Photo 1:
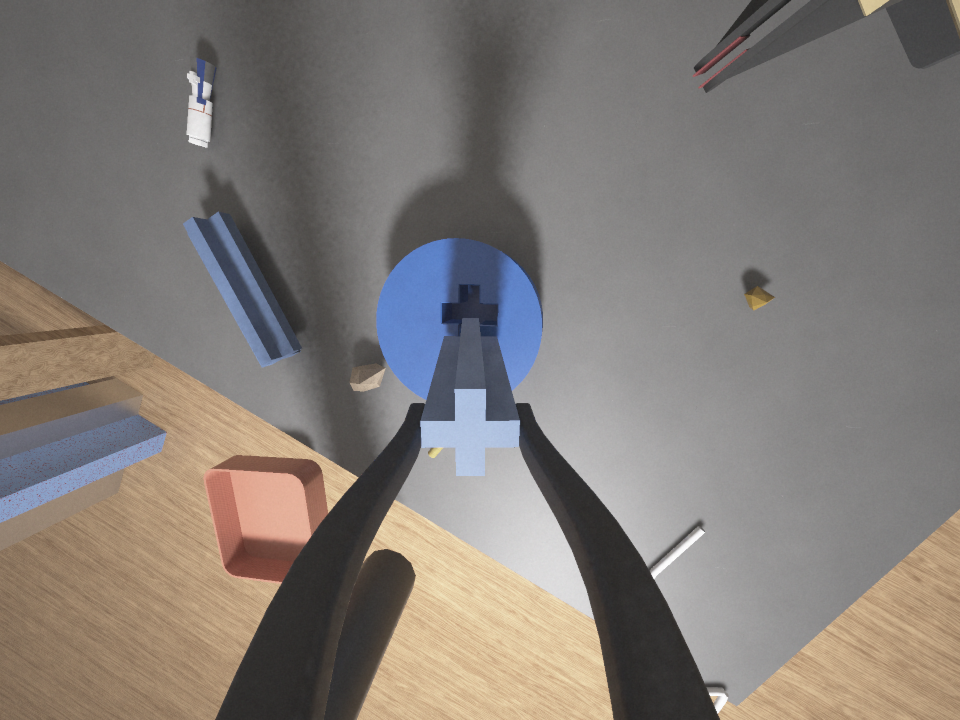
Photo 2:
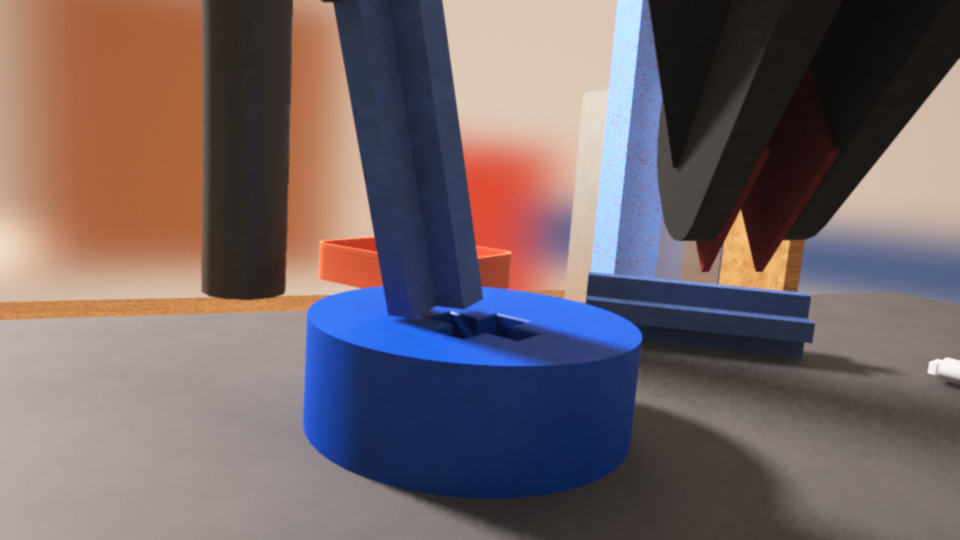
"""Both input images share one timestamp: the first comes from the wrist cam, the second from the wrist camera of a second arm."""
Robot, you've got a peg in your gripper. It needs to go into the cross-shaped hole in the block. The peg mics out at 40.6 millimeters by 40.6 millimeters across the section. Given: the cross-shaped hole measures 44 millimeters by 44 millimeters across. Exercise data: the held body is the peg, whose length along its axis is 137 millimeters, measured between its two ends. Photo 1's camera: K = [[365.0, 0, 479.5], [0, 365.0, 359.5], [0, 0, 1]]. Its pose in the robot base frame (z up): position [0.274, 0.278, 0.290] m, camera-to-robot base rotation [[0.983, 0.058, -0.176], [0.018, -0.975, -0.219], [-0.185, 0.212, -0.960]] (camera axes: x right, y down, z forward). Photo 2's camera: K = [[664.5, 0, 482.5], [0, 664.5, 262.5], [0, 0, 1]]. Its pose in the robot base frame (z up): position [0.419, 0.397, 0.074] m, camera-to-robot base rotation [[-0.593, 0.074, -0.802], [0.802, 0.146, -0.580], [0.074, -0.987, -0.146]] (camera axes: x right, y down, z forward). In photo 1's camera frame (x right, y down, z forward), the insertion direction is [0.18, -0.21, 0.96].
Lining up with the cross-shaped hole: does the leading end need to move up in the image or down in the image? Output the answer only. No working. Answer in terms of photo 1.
Up

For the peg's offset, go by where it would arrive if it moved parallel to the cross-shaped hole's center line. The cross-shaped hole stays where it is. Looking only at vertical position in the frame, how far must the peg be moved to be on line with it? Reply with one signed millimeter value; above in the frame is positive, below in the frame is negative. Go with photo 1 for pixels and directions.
+22 mm

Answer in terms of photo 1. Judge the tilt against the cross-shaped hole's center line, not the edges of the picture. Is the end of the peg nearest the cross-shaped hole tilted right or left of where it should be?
left

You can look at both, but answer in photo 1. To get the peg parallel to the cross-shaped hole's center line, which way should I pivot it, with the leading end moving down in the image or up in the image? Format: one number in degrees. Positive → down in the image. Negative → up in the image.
6

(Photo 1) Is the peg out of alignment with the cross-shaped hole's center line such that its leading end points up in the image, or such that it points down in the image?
Up

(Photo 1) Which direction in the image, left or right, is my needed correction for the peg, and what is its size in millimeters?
Left, 2 mm

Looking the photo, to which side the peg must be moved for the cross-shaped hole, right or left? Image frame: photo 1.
Left
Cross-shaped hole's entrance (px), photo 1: [469, 314]
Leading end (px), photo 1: [470, 344]
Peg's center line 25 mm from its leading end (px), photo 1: [470, 353]
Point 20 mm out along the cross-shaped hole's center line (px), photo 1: [463, 316]
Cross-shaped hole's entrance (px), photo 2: [481, 325]
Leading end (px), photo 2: [434, 299]
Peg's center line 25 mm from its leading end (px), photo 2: [424, 239]
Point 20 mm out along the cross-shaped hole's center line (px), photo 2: [485, 274]
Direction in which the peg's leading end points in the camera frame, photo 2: [0.13, 0.96, 0.25]
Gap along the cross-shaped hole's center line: 6 mm
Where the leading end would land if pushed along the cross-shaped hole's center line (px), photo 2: [433, 315]
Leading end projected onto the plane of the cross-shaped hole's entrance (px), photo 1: [472, 342]
